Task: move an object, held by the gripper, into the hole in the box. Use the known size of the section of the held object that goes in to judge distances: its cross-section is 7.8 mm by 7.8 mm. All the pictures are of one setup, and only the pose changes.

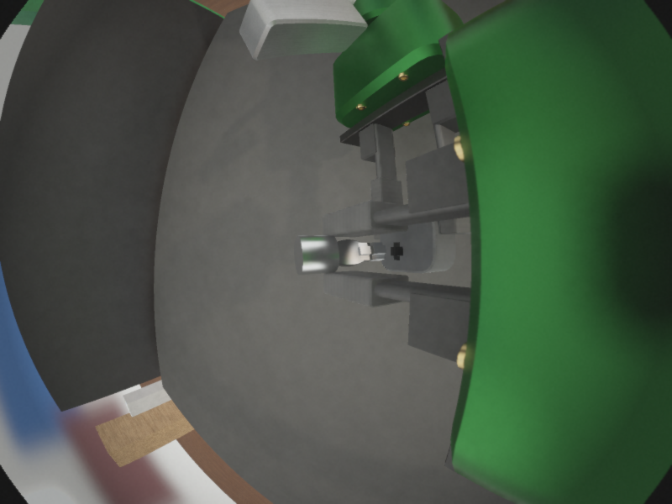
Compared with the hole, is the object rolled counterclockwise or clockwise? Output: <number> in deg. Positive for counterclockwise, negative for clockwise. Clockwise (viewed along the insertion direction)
15

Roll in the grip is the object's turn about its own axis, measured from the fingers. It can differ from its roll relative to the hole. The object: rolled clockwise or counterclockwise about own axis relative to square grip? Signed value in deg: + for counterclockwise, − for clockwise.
14

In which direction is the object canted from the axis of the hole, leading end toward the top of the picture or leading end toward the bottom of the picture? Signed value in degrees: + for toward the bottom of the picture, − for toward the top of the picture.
-2

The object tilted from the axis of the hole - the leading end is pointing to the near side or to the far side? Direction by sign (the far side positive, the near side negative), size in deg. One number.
-8
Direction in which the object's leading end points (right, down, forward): [0.93, -0.05, 0.38]
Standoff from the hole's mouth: 7.0 mm

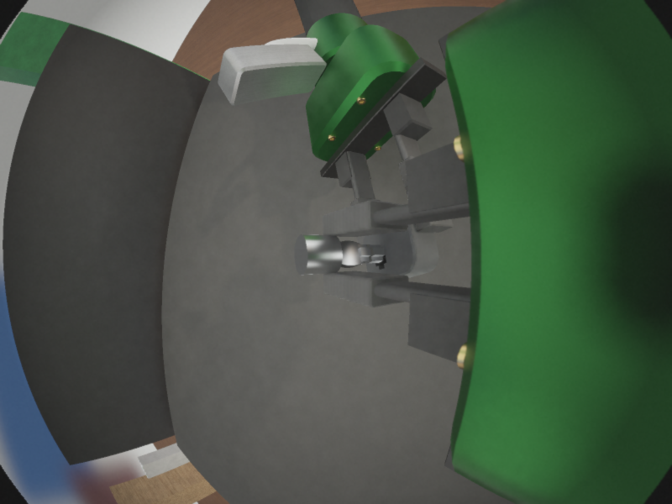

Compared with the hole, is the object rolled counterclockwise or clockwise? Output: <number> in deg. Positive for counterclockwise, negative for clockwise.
3

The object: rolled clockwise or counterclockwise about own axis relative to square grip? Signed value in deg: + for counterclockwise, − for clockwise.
17

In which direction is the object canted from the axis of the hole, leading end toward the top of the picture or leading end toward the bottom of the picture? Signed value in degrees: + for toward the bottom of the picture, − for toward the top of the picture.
0

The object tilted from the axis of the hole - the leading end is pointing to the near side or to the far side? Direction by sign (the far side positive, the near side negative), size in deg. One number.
0
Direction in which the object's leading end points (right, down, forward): [0.88, -0.01, 0.48]
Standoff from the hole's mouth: 1.5 mm

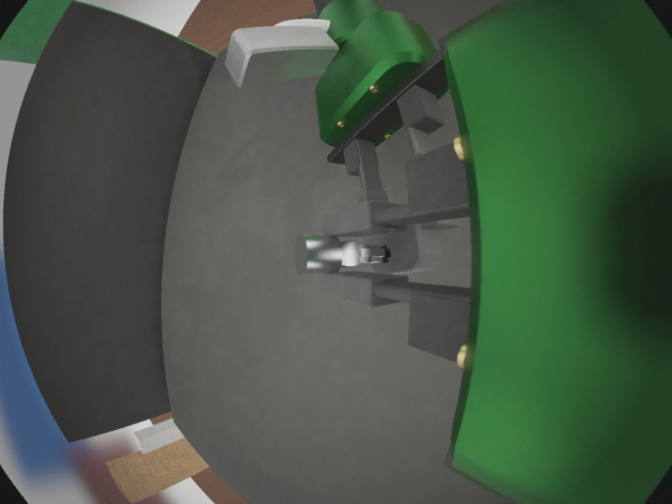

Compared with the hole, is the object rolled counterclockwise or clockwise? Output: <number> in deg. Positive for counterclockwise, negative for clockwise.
0

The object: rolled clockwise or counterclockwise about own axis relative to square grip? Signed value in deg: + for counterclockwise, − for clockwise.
9

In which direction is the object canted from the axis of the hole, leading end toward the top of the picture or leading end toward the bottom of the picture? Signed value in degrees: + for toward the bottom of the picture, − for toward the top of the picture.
0

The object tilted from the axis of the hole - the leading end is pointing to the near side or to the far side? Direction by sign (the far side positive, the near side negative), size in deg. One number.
0
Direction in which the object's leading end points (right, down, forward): [0.88, -0.01, 0.48]
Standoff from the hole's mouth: 3.0 mm

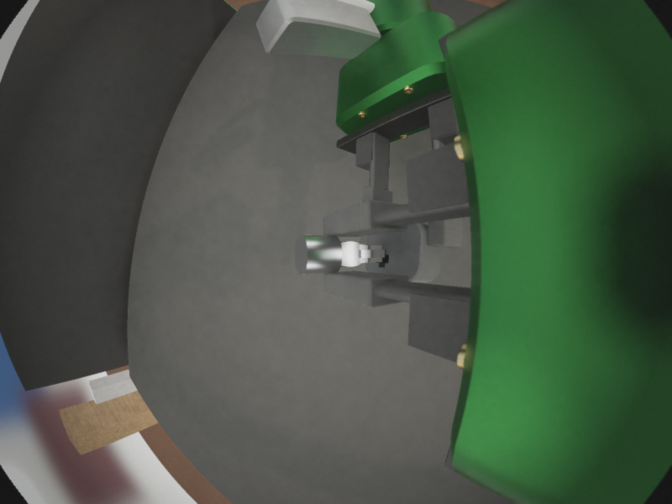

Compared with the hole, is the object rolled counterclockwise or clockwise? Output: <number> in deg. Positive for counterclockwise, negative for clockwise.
1

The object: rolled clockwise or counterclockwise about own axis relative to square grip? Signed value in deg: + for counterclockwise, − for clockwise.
0

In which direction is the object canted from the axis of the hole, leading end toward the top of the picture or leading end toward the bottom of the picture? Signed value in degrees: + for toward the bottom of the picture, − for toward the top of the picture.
-6

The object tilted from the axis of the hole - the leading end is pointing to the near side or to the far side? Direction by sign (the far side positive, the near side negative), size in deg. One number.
-6
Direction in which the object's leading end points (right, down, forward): [0.88, -0.01, 0.48]
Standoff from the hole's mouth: 2.3 mm

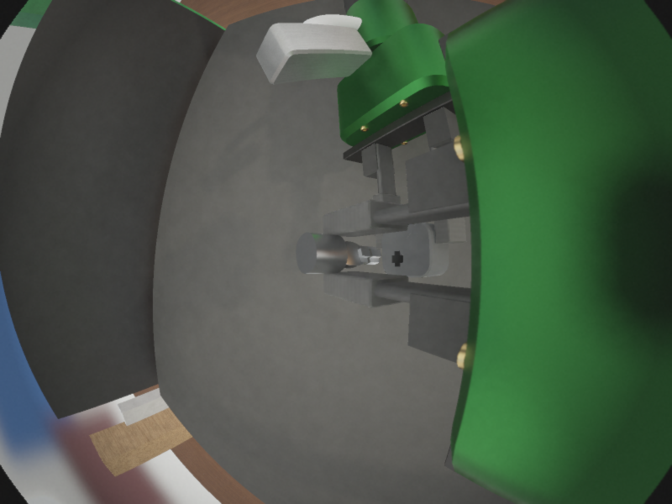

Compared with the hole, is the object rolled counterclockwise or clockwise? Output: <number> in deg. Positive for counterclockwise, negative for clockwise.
17

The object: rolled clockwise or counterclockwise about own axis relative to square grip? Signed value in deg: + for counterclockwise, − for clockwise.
19

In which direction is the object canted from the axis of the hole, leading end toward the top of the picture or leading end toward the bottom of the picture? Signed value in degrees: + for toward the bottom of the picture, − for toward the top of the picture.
2

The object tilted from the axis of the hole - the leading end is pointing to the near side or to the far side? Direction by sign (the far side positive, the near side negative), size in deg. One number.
7
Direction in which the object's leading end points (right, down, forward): [0.78, 0.04, 0.62]
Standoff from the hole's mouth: 17.8 mm

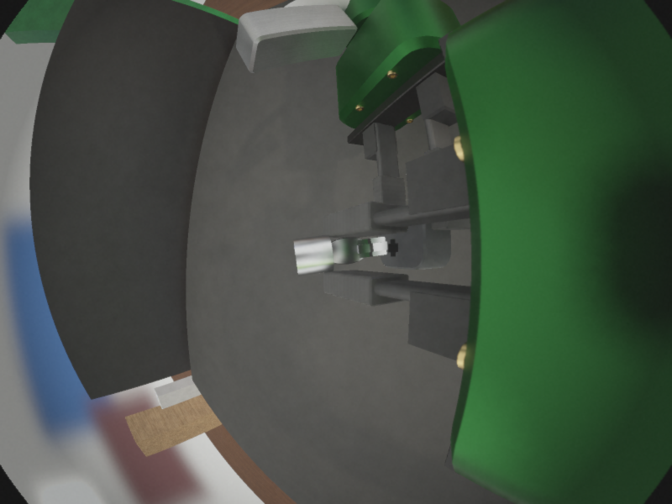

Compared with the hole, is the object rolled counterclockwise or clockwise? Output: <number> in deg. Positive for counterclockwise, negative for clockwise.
-2

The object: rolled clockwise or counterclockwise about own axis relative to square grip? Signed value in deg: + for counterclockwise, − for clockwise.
-3

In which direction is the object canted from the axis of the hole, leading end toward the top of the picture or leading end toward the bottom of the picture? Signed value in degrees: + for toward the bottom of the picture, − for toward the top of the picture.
-8

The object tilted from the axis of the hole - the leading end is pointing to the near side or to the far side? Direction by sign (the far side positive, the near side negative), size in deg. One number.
-12
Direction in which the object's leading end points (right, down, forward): [0.98, -0.14, 0.16]
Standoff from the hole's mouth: 7.6 mm

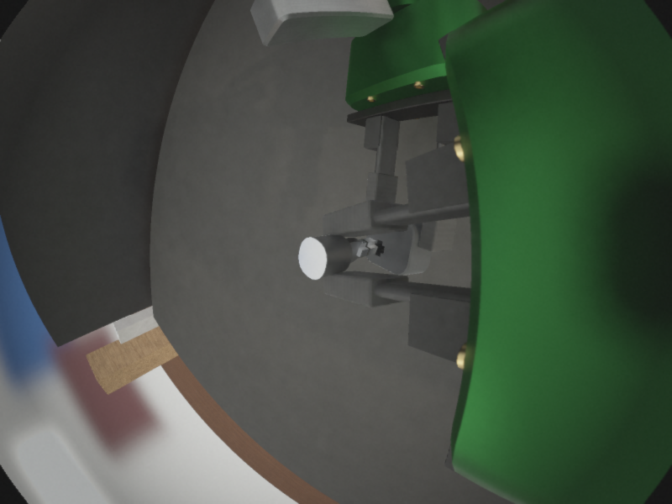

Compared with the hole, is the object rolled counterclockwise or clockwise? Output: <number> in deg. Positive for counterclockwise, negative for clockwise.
-13

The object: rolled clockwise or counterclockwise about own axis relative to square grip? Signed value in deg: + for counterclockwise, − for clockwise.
-29

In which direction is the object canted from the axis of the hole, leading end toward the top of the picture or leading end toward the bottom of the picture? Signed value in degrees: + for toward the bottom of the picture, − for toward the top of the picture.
-6

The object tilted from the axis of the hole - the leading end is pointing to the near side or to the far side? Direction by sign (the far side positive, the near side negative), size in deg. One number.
16
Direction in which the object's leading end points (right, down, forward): [0.67, -0.13, 0.73]
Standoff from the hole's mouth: 9.2 mm

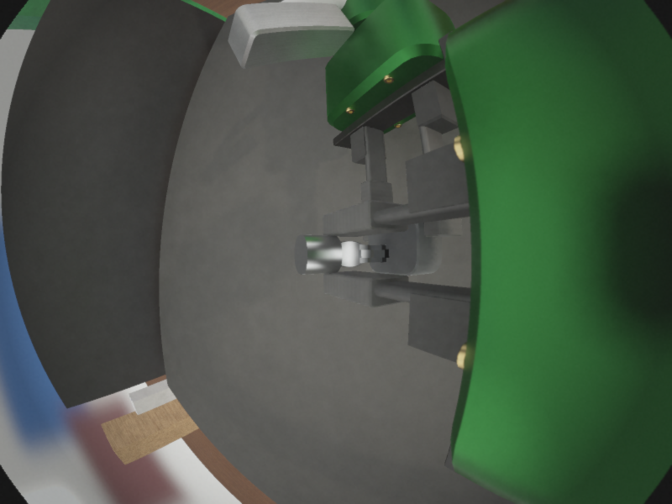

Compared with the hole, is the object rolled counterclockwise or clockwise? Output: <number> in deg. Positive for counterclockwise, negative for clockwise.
0

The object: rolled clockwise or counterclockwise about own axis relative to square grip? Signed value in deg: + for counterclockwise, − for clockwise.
0

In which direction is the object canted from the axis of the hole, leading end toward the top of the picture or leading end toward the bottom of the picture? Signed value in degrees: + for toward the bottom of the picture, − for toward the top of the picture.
0

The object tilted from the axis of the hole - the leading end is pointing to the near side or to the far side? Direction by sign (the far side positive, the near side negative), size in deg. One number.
0
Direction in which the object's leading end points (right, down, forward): [0.88, -0.01, 0.48]
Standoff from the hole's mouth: 2.2 mm
